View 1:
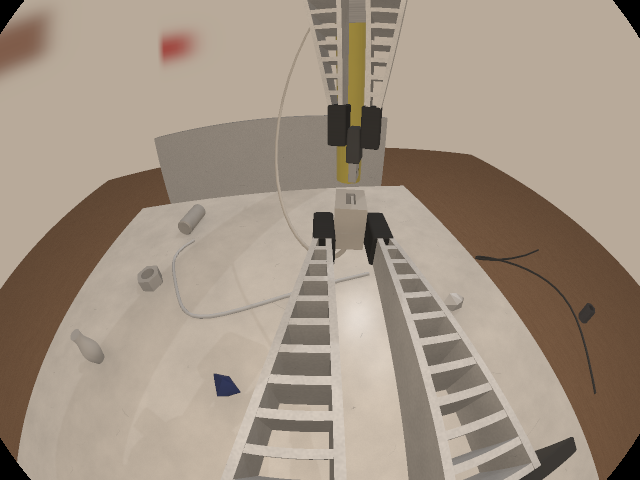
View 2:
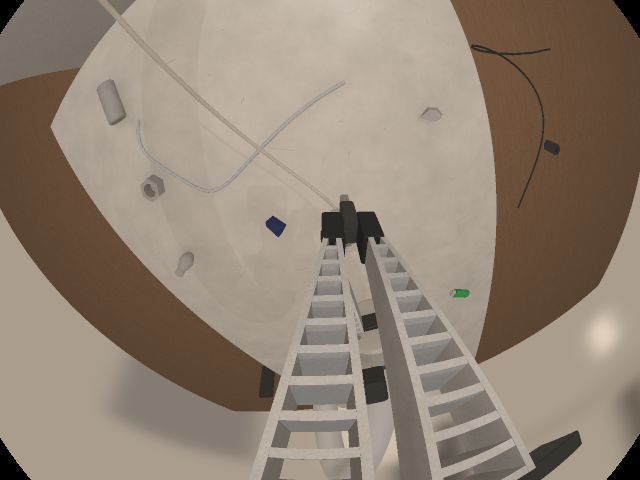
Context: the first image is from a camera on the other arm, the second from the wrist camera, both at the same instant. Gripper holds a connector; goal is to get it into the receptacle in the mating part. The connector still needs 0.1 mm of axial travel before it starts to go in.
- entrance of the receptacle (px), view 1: (350, 198)
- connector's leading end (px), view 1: (353, 179)
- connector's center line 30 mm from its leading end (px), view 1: (355, 130)
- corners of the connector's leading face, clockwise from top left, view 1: (351, 175), (358, 176), (355, 183), (347, 182)
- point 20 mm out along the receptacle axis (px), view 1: (353, 160)
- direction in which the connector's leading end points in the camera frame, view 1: [0.01, 0.82, 0.58]
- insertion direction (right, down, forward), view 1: [0.00, 0.82, 0.58]
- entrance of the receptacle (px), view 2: (346, 239)
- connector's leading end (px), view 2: (343, 203)
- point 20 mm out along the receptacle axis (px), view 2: (350, 258)
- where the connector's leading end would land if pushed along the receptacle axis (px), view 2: (343, 203)
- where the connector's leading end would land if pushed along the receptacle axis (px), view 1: (353, 179)

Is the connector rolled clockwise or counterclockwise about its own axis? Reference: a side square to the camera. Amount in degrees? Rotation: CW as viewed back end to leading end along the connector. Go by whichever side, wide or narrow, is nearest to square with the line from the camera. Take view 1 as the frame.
clockwise, 8.2 deg

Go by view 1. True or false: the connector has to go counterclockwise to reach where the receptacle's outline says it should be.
True.

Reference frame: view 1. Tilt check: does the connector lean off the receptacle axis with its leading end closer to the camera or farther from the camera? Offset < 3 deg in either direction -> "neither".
neither

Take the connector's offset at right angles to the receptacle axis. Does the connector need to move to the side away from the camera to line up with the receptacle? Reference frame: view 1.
No

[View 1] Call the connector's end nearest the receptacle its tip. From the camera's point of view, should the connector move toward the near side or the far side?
Toward the near side.
